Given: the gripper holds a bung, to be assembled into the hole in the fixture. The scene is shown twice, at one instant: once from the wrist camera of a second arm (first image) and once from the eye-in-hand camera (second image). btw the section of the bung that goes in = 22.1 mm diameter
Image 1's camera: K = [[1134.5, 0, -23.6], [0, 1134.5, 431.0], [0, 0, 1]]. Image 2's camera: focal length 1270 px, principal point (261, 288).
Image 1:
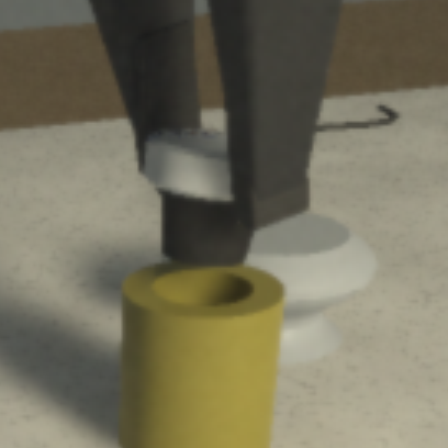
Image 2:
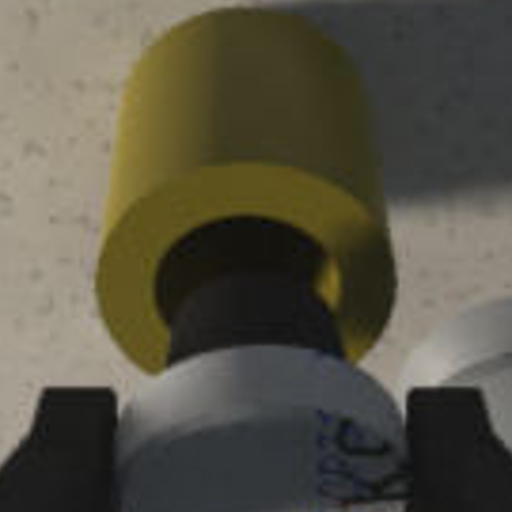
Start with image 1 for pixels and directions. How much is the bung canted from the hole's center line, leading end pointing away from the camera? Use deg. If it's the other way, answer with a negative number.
-5
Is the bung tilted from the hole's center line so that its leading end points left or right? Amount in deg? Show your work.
Leading end at (203, 255)
20 mm back along its center line: (216, 165)
If it were straight, that would be at (208, 166)
The difference has a component of 7.6 px right
At about 4.71 px/mm, that's 7.6 / 4.71 = 1.6 mm
Its back end leans asin(1.6 / 20) = 5° that way, so its leading end points left
So: Left, 5°
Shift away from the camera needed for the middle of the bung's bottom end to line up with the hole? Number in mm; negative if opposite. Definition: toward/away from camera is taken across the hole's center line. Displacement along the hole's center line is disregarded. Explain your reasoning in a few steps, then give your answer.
Image 1: leading end at (203, 255), hole at (202, 287)
Image 2: leading end at (254, 331), hole at (246, 292)
Let g be the gap along the axis, d the offset away from image 1's camera, and s the offset to the right in image 1
s ≈ -0.4 mm
In image 1 it looks 7.1 mm out along the axis: 0.93 g + 0.36 d = 7.1
In image 2 it looks 0.9 mm across the axis (right is positive): 0.83 d - 0.56 s = 0.9
Solving: g = 7.3 mm, d = 0.8 mm
So: -0.8
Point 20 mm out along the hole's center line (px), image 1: (208, 201)
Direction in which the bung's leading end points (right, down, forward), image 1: [-0.06, 0.91, 0.42]
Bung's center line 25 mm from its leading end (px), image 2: (263, 508)
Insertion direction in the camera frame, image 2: [-0.01, -0.61, 0.79]
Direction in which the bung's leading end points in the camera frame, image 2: [-0.04, -0.70, 0.72]
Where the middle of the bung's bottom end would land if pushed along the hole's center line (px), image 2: (253, 292)
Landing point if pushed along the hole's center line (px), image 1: (201, 285)
